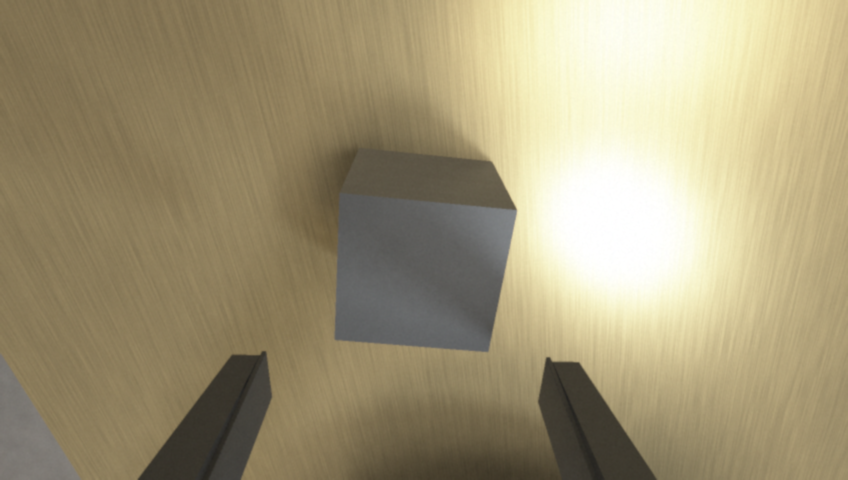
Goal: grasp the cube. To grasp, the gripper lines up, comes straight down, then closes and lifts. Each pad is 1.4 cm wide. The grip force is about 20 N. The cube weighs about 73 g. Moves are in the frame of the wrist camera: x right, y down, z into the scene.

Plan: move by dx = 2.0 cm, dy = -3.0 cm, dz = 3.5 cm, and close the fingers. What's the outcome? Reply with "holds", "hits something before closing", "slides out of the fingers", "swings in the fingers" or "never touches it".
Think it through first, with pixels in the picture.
Open fingertips: (368, 248) and (576, 254)
Their height above the table: 1.5 cm
Way in: a finger hits the cube at (358, 316).
Answer: hits something before closing

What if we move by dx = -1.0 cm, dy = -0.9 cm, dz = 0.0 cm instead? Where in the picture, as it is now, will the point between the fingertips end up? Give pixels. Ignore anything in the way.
(366, 340)

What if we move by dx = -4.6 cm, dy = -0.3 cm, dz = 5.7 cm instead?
(286, 323)

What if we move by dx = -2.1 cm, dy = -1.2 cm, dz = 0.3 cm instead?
(325, 324)
